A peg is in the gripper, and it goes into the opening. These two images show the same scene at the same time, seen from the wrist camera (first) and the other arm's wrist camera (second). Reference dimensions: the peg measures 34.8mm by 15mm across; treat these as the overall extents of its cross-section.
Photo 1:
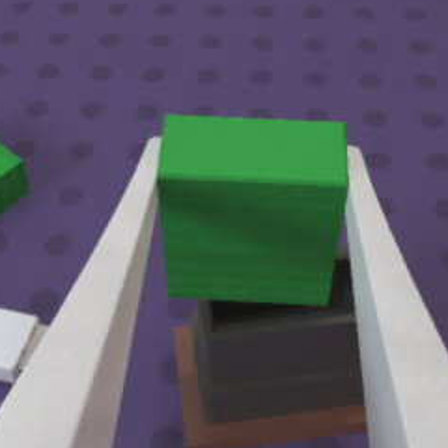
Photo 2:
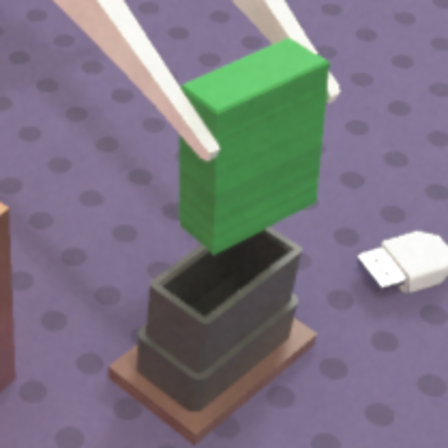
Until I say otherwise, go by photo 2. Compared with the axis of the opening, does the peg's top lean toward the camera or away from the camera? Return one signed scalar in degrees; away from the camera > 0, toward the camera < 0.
+3.2
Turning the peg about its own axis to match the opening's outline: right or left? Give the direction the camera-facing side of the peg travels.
right
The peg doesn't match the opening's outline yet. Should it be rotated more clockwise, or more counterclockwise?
It should be rotated more counterclockwise.
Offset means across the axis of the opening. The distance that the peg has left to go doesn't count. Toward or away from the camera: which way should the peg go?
Toward the camera
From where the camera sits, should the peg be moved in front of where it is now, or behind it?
in front
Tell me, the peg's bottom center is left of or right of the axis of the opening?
right
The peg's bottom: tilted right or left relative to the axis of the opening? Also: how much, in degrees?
right, 5.1°
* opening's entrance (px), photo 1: [284, 290]
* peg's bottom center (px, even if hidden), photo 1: [248, 272]
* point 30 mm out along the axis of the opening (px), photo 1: [288, 208]
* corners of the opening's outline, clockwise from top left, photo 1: [206, 273], [349, 255], [366, 309], [215, 328]
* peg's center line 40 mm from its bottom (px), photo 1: [252, 165]
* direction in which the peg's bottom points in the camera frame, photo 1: [0.01, 0.66, 0.75]
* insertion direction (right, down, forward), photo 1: [0.03, 0.74, 0.68]
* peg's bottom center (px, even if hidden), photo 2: [248, 216]
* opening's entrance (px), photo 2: [226, 266]
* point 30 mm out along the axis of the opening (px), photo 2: [239, 185]
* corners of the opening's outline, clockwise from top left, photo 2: [162, 283], [247, 221], [289, 248], [205, 314]
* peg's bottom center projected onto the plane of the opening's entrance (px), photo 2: [242, 246]
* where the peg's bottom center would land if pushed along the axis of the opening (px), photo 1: [248, 302]
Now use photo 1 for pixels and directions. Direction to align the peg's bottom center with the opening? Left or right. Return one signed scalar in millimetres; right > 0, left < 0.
+8.5
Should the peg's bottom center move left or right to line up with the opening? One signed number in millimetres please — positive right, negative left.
+8.5
